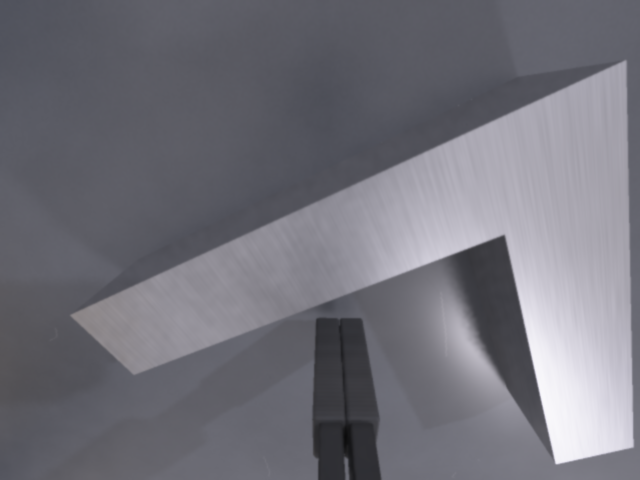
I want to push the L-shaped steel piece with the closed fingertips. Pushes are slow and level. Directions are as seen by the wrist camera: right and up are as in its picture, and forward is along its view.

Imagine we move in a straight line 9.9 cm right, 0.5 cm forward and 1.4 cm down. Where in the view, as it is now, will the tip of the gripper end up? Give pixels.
[603, 368]

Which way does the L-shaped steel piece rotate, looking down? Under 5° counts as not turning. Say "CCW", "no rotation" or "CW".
CCW
